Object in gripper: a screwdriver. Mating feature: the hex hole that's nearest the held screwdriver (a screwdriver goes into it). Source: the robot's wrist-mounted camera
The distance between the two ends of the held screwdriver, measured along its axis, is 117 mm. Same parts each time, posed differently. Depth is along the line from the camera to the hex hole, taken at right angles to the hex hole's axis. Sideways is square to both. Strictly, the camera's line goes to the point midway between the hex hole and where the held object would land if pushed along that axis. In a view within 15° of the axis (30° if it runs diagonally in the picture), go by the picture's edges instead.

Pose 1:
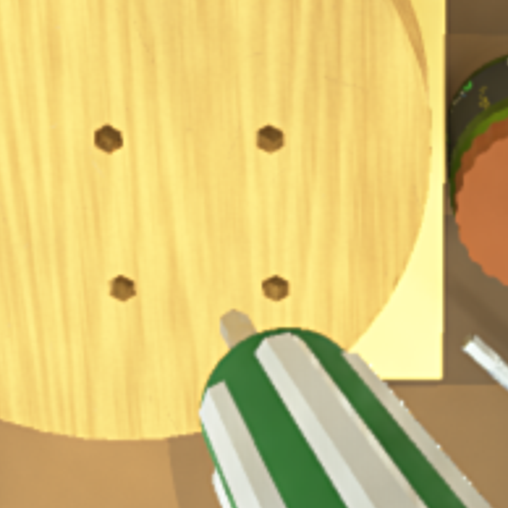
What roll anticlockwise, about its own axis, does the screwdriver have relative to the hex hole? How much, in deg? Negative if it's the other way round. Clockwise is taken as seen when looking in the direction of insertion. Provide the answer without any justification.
0

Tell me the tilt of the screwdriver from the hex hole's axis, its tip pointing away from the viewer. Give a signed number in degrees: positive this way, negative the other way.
16

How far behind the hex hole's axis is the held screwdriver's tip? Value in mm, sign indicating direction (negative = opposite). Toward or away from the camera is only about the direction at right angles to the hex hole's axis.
-4.6

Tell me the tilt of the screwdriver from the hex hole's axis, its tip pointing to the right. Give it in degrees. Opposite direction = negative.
-13

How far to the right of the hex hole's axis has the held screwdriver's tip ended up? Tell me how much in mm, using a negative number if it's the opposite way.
-5.7
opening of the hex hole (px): (275, 288)
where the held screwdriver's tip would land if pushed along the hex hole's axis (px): (250, 259)
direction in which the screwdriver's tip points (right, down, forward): [-0.28, -0.17, 0.95]

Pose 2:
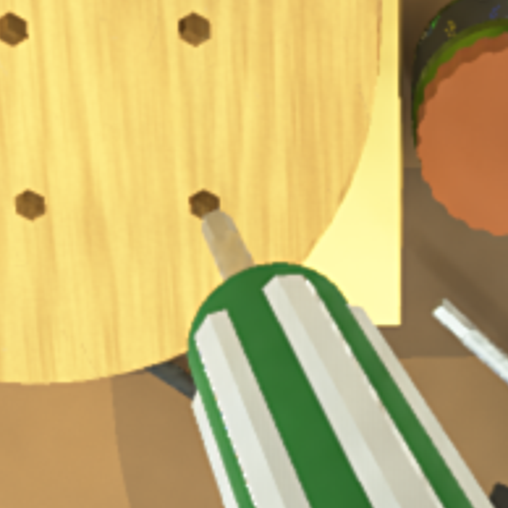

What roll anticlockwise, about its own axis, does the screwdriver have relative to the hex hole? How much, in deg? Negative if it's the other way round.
-12

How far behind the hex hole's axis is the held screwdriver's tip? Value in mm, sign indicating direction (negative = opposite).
1.2

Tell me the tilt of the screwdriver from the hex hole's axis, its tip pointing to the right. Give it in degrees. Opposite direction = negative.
-16

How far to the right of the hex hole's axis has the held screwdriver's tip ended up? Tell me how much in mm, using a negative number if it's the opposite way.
2.7
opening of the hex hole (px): (204, 205)
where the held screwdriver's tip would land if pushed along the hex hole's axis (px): (218, 217)
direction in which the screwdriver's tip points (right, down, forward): [-0.30, -0.33, 0.89]

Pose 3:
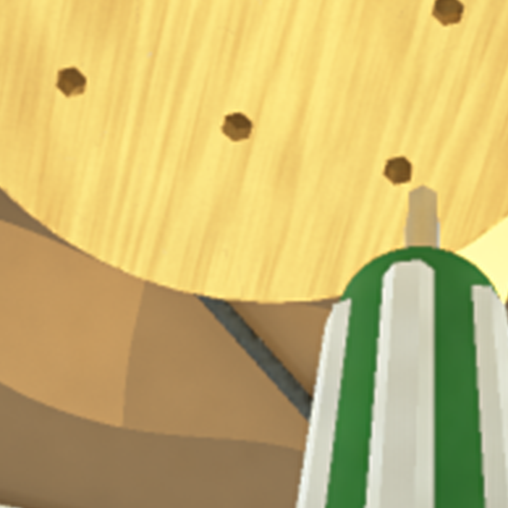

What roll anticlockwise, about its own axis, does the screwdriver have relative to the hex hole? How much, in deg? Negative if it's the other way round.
16

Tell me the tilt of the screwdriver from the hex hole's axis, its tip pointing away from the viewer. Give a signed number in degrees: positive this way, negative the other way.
0

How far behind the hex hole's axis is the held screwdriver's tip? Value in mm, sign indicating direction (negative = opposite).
0.9

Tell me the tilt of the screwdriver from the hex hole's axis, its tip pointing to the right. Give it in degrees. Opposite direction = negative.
1

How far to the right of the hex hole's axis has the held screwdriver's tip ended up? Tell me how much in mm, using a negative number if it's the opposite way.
4.0
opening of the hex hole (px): (398, 170)
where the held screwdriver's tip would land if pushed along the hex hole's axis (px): (422, 175)
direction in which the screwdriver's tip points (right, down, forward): [0.01, -0.37, 0.93]

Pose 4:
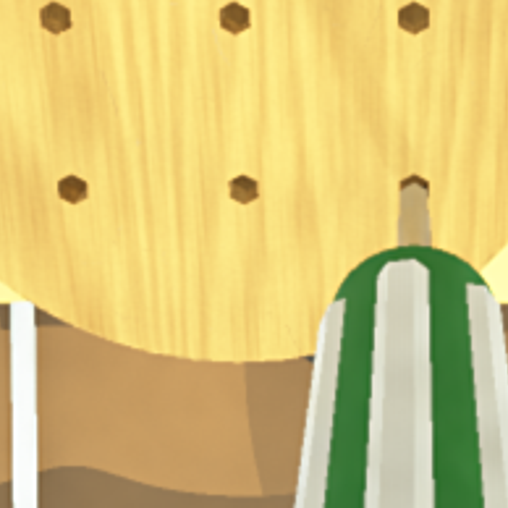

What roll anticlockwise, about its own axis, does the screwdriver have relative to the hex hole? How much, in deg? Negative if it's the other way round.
0

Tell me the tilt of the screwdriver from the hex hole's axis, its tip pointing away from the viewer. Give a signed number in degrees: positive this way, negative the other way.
0

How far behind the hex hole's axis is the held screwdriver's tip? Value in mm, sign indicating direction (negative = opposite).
0.0

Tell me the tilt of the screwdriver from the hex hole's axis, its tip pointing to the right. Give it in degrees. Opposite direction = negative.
0

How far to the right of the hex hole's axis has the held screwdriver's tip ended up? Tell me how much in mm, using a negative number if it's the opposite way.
0.0
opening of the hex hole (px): (414, 189)
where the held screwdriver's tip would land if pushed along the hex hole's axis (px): (414, 189)
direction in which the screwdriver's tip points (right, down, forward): [0.00, -0.38, 0.93]

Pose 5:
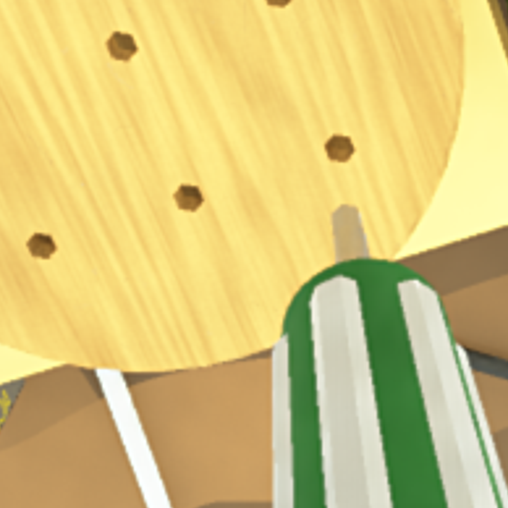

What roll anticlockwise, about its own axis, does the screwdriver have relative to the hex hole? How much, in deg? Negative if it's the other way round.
-3

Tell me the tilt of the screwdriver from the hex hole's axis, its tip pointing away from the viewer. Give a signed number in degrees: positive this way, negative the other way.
3

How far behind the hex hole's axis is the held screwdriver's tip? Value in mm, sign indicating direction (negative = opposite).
5.7

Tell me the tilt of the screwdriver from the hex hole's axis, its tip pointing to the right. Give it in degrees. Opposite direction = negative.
-6

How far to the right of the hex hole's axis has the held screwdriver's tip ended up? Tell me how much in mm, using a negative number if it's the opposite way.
2.6
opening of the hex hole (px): (339, 148)
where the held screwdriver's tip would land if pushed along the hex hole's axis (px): (350, 181)
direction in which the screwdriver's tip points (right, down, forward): [-0.10, -0.34, 0.93]

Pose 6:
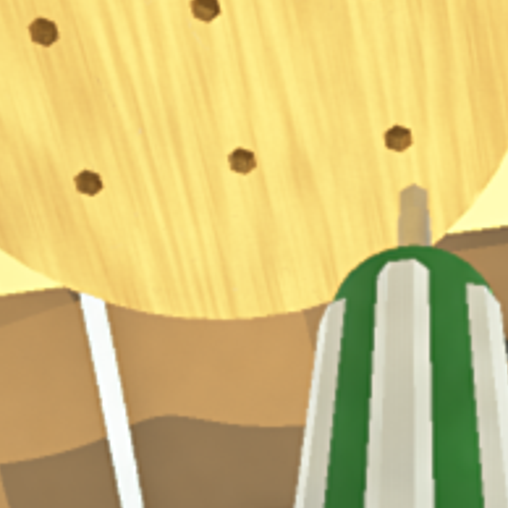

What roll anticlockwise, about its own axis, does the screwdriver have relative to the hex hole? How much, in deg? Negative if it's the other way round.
-9

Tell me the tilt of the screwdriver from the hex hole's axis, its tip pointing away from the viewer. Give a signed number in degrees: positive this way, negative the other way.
4

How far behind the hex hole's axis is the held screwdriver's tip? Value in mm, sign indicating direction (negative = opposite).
0.8

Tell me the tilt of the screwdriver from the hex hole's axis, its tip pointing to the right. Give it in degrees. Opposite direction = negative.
0

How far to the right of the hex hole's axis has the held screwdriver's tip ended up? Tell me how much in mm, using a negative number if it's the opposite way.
2.9
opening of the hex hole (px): (398, 138)
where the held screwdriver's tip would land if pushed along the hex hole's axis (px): (414, 143)
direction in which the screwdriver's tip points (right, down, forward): [0.00, -0.38, 0.93]

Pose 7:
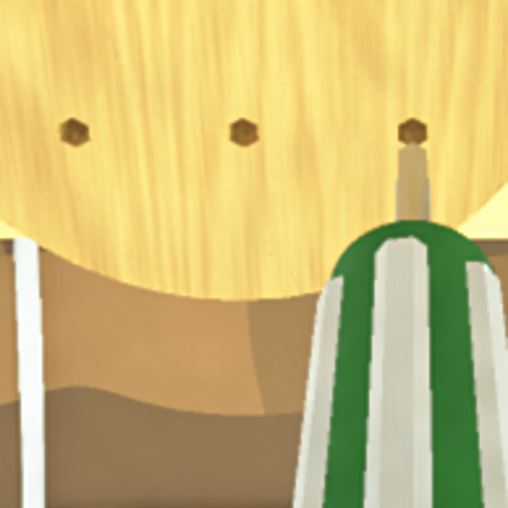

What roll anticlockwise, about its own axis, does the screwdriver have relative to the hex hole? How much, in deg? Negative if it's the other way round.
0

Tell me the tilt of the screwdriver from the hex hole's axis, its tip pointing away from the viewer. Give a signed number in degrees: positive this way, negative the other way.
0

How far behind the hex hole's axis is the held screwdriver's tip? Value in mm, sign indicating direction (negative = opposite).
0.1

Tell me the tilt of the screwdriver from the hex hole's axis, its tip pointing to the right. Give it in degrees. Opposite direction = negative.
0

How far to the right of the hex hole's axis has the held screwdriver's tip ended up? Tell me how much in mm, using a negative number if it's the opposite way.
0.0
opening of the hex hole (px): (412, 132)
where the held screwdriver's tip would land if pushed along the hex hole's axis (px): (412, 133)
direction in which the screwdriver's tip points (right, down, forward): [0.00, -0.44, 0.90]

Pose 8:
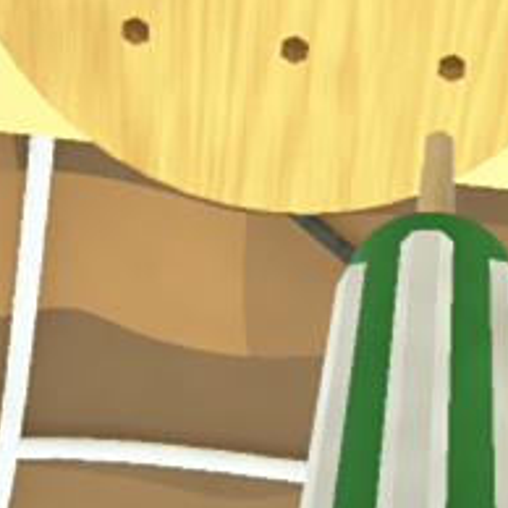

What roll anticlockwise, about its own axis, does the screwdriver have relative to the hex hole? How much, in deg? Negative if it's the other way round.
2

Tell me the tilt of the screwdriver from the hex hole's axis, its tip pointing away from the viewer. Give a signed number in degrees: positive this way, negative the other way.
-2

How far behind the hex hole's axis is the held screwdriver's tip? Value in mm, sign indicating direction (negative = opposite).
2.0

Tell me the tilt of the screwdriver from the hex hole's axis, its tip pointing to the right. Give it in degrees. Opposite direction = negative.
1

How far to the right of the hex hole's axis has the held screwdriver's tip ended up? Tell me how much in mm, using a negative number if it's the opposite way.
-2.2
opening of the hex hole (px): (452, 68)
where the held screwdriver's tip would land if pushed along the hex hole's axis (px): (439, 78)
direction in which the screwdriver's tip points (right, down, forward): [0.04, -0.46, 0.89]
